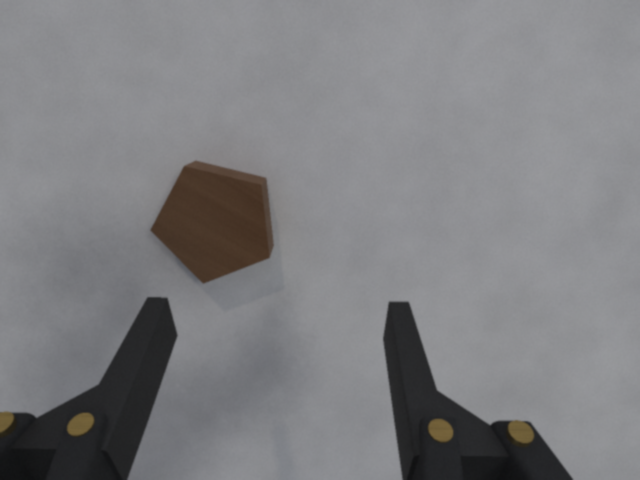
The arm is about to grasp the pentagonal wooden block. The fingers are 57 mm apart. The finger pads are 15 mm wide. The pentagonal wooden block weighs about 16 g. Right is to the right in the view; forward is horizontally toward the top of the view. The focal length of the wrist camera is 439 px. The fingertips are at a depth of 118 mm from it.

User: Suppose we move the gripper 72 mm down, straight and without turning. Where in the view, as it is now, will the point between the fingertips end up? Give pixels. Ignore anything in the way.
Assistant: (294, 239)

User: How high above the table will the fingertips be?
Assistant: 9 mm

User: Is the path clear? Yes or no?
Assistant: No
